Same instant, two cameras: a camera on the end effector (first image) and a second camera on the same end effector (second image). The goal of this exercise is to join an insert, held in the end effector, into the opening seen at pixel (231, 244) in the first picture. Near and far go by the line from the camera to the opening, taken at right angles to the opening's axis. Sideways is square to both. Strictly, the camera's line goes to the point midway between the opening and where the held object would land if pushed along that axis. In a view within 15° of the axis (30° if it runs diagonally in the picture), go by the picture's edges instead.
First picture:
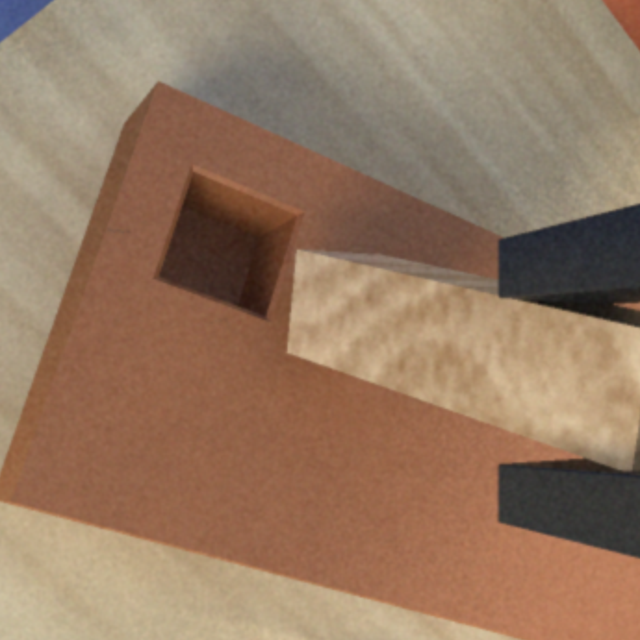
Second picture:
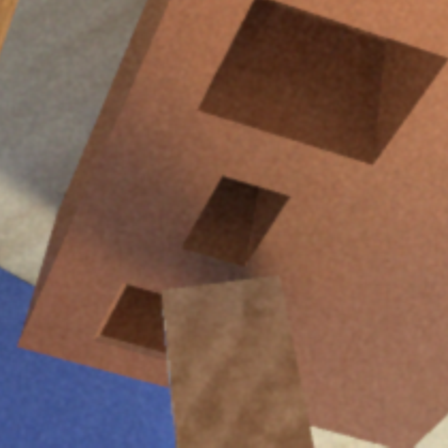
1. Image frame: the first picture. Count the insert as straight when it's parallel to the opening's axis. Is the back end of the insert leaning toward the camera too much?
No

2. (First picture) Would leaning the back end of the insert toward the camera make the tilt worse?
No

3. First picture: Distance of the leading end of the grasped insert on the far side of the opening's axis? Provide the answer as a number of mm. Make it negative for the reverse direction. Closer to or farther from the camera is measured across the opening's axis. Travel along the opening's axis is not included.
6

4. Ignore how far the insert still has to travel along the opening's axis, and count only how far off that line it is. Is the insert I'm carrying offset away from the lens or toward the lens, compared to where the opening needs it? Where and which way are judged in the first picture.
It's offset away from the lens.

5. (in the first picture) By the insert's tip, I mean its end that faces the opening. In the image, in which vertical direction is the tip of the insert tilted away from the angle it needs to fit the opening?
Up

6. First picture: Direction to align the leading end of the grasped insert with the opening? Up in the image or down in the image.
up

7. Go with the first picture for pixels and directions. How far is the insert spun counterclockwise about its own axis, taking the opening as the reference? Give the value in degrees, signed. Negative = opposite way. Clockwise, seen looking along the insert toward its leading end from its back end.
19.2
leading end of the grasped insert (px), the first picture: (335, 302)
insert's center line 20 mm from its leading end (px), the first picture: (458, 336)
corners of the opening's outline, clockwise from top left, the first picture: (194, 170), (299, 214), (267, 316), (159, 275)
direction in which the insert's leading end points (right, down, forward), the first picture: [-0.67, -0.21, 0.72]
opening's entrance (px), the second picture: (168, 329)
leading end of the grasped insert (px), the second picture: (222, 323)
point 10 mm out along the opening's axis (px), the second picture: (148, 426)
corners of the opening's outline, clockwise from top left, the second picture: (126, 286), (242, 319), (207, 369), (98, 339)
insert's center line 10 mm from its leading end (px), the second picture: (236, 413)
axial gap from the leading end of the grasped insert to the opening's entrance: 4 mm
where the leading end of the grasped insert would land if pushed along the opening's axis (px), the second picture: (229, 285)
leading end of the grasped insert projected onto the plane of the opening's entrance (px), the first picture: (321, 307)

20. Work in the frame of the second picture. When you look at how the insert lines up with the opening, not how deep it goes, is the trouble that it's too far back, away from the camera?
No

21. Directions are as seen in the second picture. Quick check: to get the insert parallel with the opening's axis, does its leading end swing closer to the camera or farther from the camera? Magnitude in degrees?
15.2 degrees closer

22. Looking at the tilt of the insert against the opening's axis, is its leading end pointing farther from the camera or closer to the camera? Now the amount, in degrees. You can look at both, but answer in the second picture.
15.2 degrees farther
